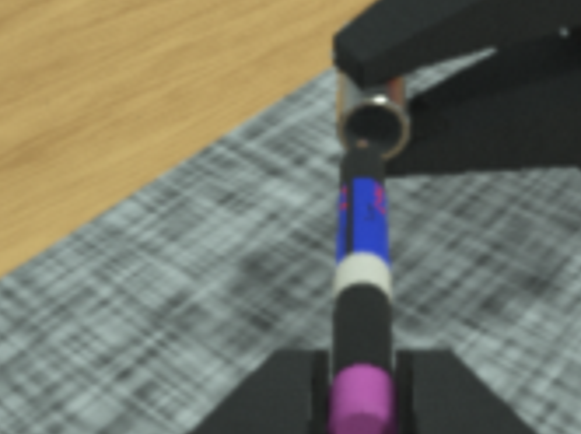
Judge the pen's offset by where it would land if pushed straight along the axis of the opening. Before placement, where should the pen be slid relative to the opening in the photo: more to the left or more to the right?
It should be slid more to the right.
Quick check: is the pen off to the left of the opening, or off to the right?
It's off to the left.
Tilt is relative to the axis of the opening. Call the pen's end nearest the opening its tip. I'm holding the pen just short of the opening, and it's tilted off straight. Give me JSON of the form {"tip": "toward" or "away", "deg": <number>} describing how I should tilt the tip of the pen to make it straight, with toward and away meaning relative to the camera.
{"tip": "toward", "deg": 10}
